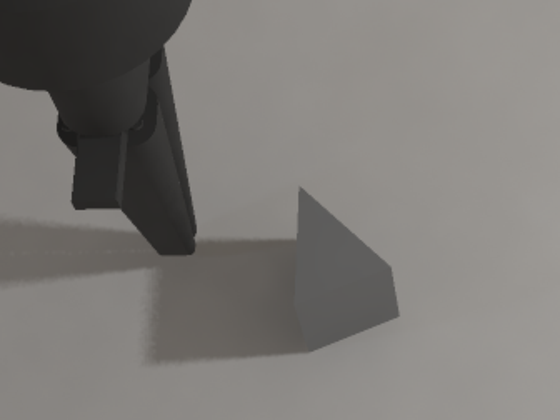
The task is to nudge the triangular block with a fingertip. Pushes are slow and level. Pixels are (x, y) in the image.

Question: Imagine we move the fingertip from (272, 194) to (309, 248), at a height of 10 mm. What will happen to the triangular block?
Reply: It slides, and turns clockwise by about 25° (seen from above).
